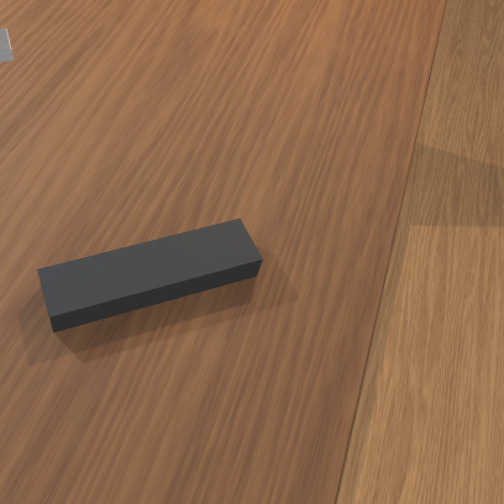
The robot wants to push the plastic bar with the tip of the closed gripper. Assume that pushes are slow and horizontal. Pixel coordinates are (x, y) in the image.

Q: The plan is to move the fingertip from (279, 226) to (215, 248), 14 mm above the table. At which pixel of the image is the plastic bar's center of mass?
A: (151, 272)

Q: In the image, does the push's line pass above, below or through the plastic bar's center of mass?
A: Through it

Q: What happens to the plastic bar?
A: It slides along with almost no turn.
